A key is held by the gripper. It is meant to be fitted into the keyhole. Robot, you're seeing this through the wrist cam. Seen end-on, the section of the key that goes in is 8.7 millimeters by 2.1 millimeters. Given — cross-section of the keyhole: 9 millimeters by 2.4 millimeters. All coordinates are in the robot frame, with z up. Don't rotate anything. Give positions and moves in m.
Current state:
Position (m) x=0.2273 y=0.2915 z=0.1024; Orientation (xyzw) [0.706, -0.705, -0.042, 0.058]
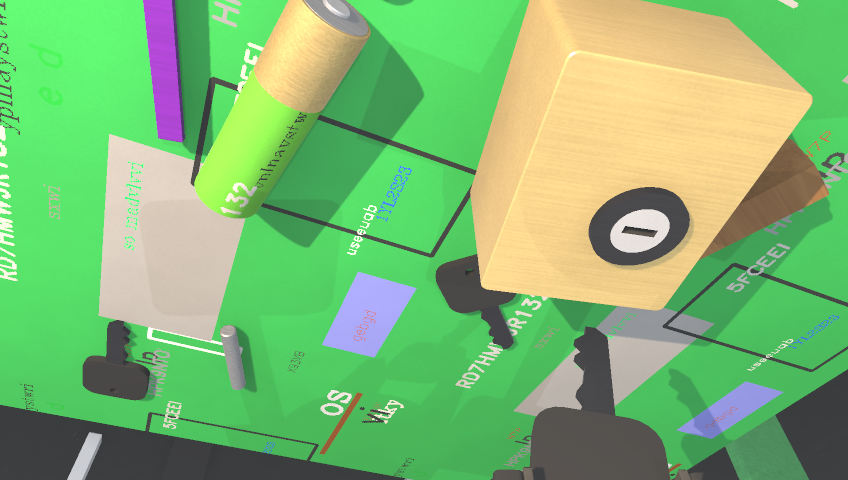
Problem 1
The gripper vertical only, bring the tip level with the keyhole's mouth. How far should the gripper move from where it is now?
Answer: x=0.0000 y=0.0000 z=-0.0105
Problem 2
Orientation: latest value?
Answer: [0.706, -0.705, -0.042, 0.058]
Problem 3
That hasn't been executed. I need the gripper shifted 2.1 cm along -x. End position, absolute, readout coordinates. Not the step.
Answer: x=0.2063 y=0.2915 z=0.1024
